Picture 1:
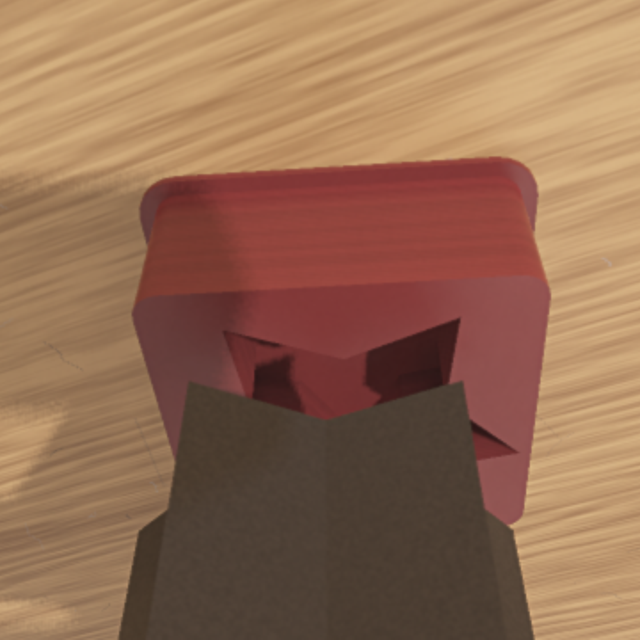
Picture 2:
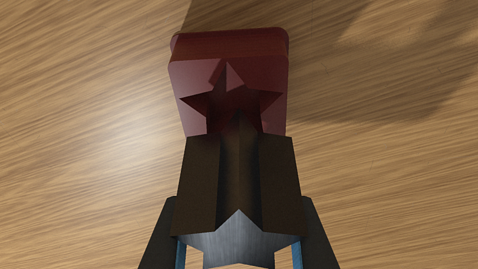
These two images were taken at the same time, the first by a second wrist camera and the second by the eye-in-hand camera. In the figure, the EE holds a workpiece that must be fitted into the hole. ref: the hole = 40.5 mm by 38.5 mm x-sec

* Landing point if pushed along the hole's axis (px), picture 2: (239, 124)
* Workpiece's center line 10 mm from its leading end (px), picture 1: (326, 590)
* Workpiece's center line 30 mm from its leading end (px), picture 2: (238, 218)
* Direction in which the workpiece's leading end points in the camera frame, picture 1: [0.00, -0.61, 0.79]
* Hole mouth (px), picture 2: (232, 109)
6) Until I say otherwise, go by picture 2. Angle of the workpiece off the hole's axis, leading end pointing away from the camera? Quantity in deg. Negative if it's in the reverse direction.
-1
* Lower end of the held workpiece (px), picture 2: (239, 148)
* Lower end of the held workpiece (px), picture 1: (325, 493)
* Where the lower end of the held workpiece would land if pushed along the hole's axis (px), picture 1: (325, 382)
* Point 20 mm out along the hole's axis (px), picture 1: (354, 590)
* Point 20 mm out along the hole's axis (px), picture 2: (231, 144)
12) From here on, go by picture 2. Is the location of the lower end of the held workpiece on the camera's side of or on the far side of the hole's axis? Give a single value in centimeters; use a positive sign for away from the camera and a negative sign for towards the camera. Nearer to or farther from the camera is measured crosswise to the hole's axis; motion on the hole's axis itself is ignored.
0.78
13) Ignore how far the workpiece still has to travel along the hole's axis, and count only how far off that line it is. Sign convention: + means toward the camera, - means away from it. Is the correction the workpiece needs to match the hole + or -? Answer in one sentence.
The correction is +.
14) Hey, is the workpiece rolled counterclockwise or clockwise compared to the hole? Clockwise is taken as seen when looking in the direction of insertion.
Clockwise
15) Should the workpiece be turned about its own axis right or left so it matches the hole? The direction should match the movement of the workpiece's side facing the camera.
Left
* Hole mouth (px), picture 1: (349, 427)
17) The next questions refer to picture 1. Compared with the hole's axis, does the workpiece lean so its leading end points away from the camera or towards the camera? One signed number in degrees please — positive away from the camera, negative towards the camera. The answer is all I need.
1
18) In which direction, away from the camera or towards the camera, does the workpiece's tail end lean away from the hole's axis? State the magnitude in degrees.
Towards, 1°
